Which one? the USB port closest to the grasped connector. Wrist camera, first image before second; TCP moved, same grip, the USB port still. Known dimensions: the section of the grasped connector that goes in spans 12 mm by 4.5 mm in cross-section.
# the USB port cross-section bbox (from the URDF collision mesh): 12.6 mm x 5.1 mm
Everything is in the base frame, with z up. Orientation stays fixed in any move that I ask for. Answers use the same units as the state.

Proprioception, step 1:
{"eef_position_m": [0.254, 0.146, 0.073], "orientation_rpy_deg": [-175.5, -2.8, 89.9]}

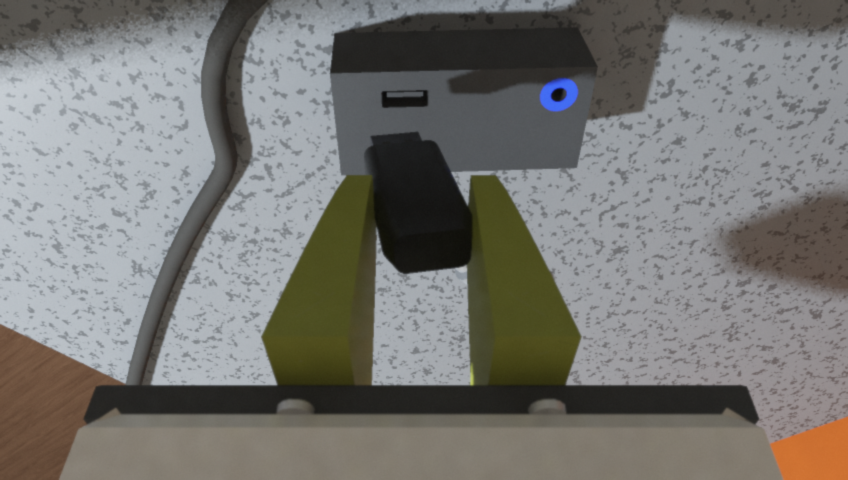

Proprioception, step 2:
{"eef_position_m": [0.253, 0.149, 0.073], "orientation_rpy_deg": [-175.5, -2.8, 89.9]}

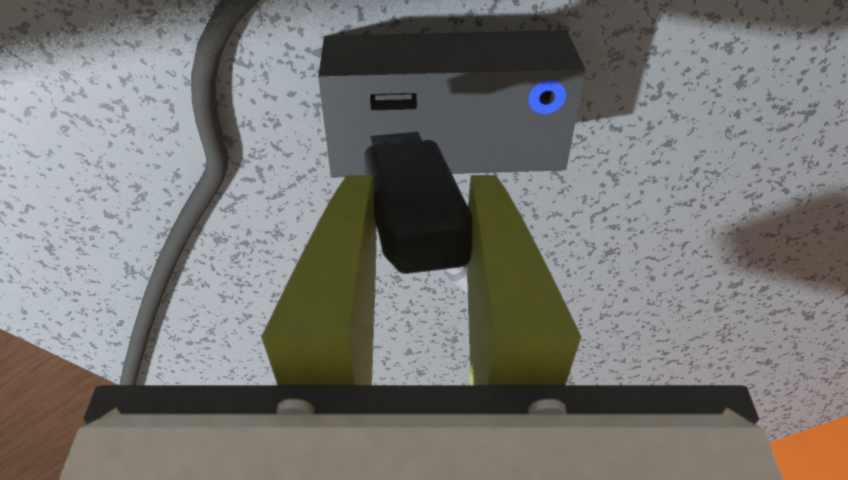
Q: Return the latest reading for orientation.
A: [-175.5, -2.8, 89.9]
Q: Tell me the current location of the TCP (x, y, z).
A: [0.253, 0.149, 0.073]
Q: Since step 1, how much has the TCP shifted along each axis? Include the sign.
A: [-0.001, 0.003, 0.000]
